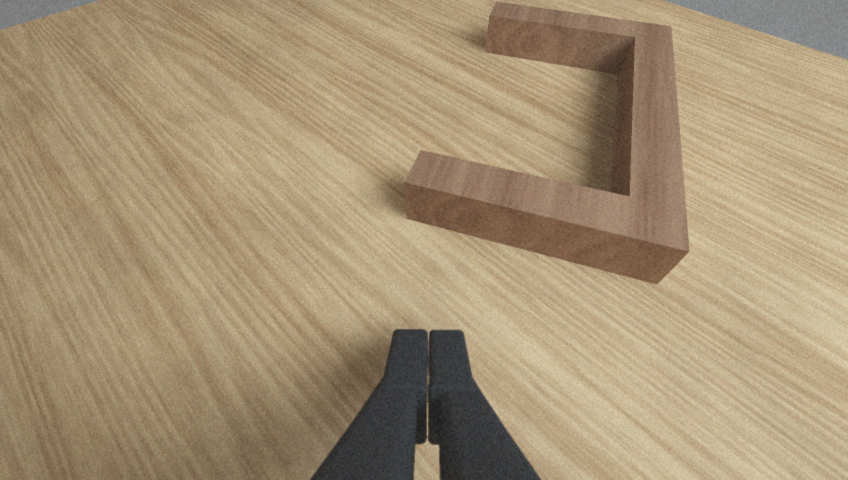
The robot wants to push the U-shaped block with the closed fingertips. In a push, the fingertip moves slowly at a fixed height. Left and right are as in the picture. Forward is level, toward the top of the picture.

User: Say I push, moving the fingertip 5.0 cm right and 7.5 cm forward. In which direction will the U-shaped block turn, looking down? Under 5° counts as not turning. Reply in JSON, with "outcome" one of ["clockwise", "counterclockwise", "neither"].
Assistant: {"outcome": "neither"}

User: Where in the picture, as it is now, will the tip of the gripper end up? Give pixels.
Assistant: [553, 165]
